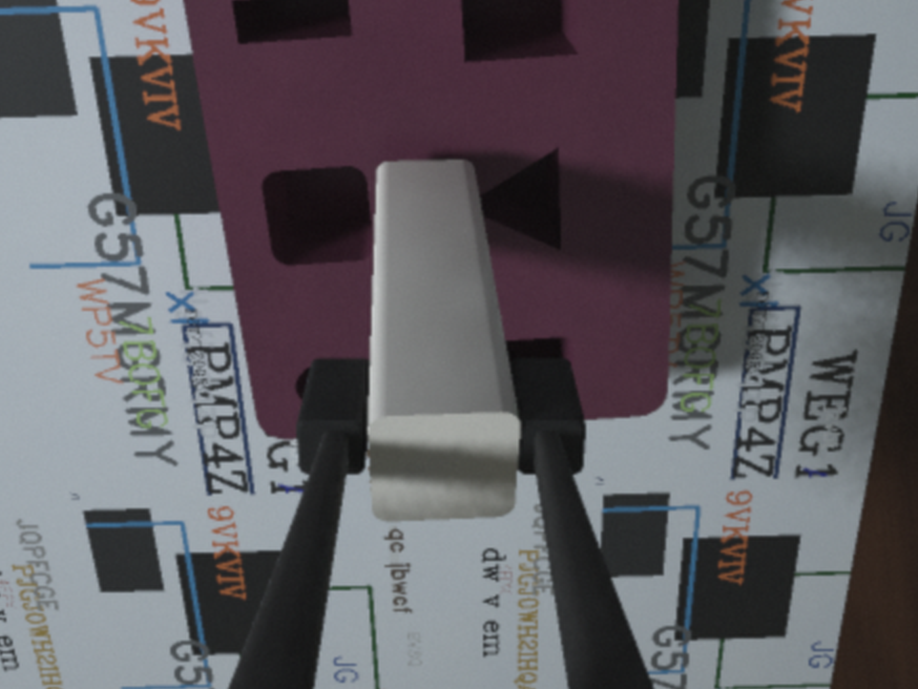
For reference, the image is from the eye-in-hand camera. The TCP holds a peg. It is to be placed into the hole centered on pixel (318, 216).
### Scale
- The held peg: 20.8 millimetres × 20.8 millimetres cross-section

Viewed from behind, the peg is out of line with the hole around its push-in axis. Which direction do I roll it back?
Counterclockwise

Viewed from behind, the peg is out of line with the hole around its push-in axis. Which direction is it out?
Clockwise

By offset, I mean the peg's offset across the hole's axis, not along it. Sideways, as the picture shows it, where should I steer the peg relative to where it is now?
Further left

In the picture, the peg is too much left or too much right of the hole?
Too much right

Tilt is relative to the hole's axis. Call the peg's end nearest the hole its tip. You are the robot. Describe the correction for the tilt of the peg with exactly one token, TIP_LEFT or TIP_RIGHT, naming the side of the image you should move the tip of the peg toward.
TIP_RIGHT

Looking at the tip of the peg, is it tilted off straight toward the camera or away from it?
Toward

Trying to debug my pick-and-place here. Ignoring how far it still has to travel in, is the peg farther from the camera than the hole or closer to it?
Closer

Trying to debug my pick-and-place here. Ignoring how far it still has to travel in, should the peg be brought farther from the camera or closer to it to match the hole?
Farther
